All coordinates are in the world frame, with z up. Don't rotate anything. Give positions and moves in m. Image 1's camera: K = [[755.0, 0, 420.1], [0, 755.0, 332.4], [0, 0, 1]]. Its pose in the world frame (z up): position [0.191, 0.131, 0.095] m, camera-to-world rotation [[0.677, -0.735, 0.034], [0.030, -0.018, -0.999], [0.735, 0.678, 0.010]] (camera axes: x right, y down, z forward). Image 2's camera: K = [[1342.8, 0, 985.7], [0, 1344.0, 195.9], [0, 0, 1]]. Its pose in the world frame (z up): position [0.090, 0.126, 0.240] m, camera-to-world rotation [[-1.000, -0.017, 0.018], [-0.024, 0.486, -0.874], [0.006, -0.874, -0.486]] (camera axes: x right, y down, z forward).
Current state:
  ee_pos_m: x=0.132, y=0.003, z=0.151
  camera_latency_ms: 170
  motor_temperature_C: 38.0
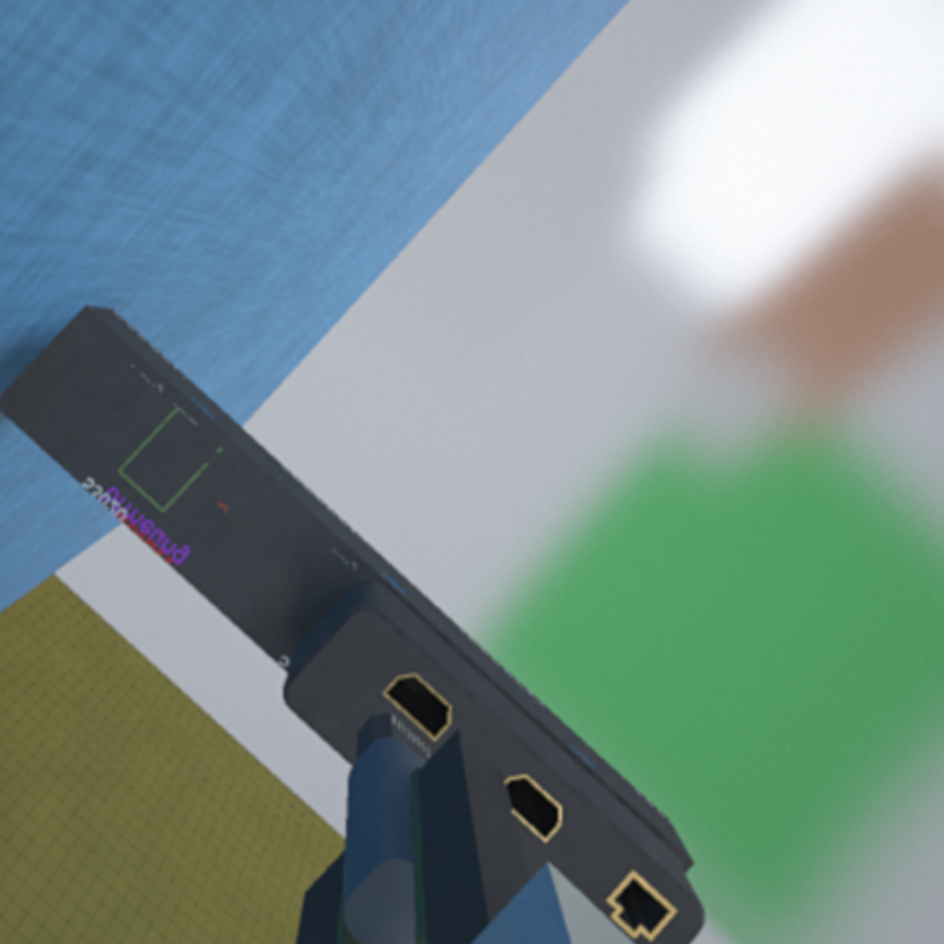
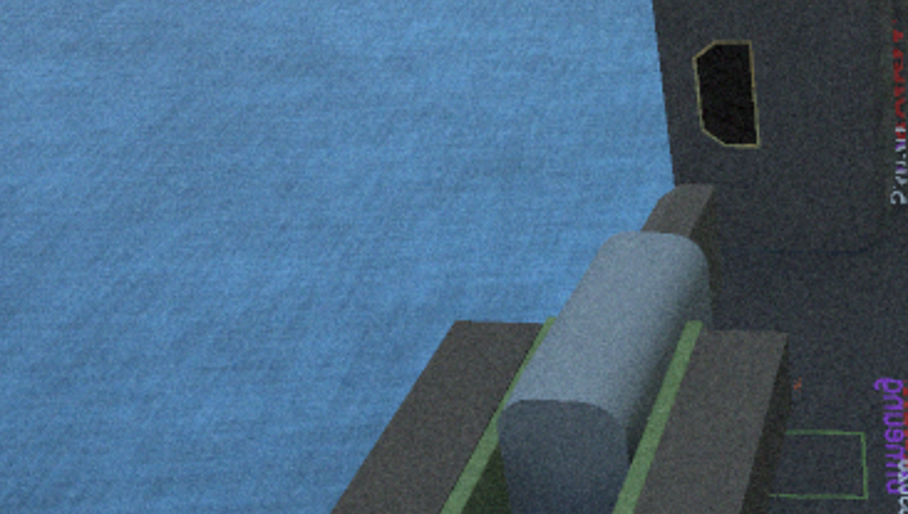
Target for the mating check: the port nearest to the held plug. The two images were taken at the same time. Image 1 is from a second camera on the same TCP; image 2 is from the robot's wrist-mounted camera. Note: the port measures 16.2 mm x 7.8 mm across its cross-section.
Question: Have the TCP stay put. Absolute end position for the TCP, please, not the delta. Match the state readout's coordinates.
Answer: x=0.132, y=0.003, z=0.151
